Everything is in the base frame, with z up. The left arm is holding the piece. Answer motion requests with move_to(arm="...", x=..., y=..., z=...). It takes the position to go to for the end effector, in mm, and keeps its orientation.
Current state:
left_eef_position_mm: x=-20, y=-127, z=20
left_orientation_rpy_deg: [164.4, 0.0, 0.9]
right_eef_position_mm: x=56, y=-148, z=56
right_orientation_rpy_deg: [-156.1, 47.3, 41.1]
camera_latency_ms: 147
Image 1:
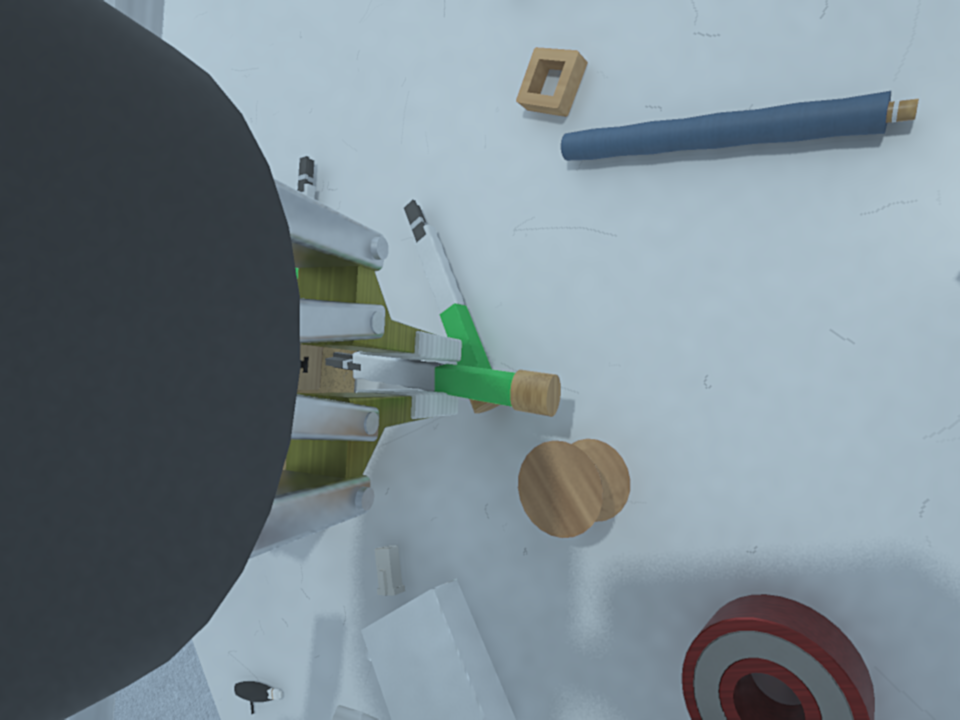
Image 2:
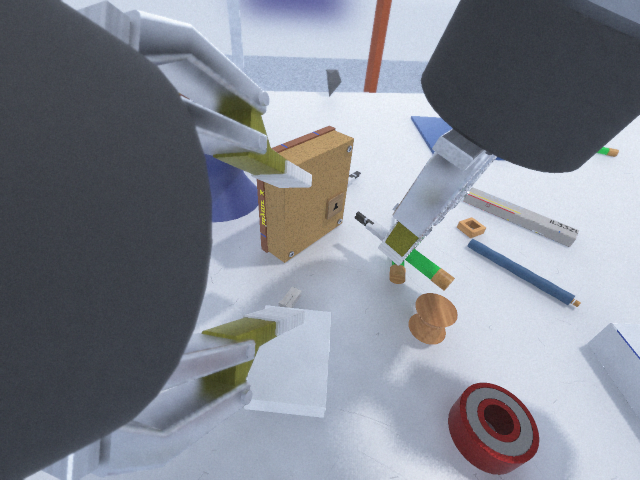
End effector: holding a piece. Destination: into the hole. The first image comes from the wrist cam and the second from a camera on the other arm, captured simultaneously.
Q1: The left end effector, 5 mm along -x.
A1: move_to(arm="left", x=-25, y=-127, z=20)
